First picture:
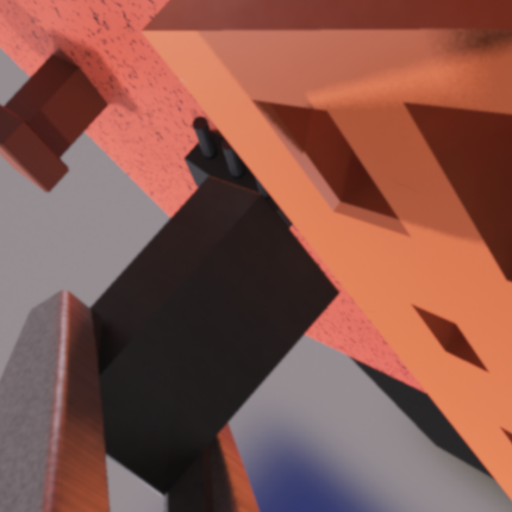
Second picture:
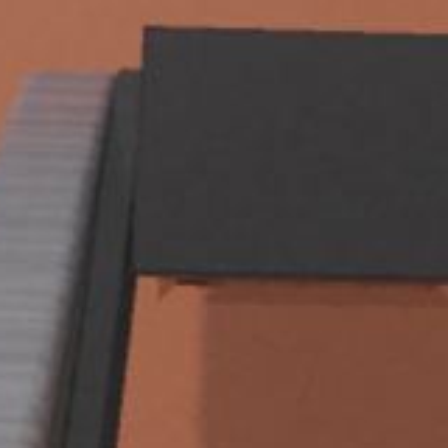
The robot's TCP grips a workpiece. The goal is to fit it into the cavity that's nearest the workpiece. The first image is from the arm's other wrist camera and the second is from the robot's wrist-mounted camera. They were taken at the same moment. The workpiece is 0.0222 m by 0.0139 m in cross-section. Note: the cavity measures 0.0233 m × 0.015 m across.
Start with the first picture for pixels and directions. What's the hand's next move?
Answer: It's lined up and straight, so guide it straight in.
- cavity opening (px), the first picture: (330, 168)
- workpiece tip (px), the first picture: (275, 233)
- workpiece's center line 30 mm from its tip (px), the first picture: (140, 385)
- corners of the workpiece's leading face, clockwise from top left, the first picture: (209, 174), (262, 192), (341, 292), (285, 265)
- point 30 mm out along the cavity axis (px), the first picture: (198, 318)
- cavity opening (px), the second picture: (312, 200)
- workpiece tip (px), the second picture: (314, 192)
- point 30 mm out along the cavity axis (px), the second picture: (324, 178)
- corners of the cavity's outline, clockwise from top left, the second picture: (182, 110), (446, 117), (445, 291), (174, 285)
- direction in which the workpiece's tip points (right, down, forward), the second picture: [-0.06, 0.22, 0.97]
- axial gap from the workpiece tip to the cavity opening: 13 mm
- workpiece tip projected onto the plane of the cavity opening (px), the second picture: (310, 201)
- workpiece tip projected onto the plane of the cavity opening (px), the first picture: (331, 169)
